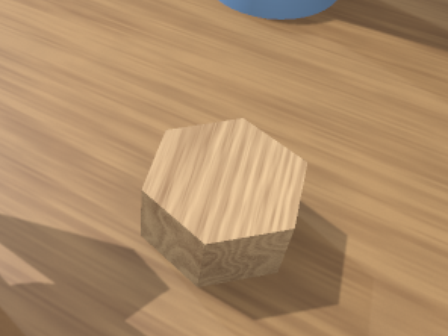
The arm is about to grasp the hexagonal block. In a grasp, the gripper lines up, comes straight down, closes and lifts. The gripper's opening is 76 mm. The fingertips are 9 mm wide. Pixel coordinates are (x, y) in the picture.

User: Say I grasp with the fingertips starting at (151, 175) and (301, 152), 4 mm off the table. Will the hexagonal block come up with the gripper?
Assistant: No
